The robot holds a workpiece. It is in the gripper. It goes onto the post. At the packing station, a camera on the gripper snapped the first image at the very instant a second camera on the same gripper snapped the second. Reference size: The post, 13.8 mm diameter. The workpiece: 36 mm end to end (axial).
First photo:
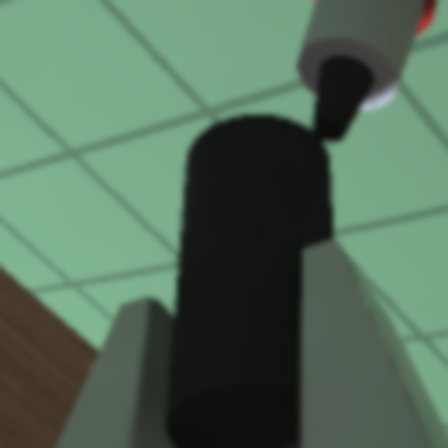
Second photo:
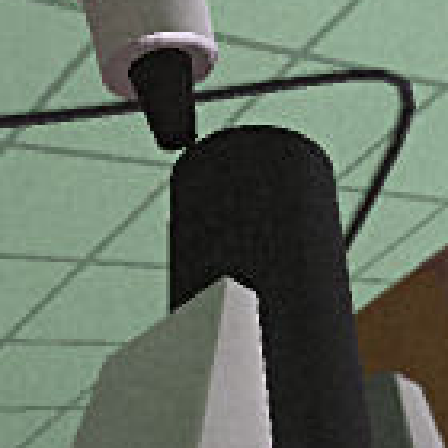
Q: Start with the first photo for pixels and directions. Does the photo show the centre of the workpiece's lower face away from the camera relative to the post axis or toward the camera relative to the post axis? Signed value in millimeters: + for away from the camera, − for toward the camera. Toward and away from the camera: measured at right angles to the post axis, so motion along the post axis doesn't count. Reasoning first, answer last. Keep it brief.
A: The first photo: leading end at x=258, y=164, post at x=328, y=130
The second photo: leading end at x=252, y=180, post at x=177, y=140
Let g be the gap along the axis, d the offset away from the first photo's camera, and s the offset to the right in the first photo
s ≈ -6.3 mm
In the first photo it looks 6.3 mm out along the axis: 0.78 g + 0.63 d + 0.02 s = 6.3
In the second photo it looks 6.5 mm across the axis (right is positive): 1.0 d - 0.02 s = 6.5
Solving: g = 3.1 mm, d = 6.4 mm
Final answer: 6.4
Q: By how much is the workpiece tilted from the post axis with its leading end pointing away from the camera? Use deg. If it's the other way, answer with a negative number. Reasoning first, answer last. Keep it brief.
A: If it were straight, the workpiece would be seen about 54° from end-on
It's seen about 45° from end-on
Its tail end leans 54 - 45 = 9° toward the camera, so its leading end points away from the camera
Final answer: 9
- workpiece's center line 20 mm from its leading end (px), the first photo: x=256, y=299
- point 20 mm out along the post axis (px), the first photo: x=280, y=272
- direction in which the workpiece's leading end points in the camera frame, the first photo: [0.04, -0.60, 0.80]
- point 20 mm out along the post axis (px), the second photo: x=223, y=334
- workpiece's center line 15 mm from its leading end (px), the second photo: x=260, y=306
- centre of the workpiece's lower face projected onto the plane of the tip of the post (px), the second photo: x=244, y=153
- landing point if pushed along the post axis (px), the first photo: x=265, y=144
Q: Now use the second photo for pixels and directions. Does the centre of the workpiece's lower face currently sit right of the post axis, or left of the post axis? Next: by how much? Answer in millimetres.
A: right, 6.3 mm
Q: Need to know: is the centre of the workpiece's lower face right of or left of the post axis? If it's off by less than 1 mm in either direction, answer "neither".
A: right
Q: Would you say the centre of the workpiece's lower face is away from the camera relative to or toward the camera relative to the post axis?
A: away
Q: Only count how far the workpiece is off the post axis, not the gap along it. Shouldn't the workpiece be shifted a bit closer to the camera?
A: Yes
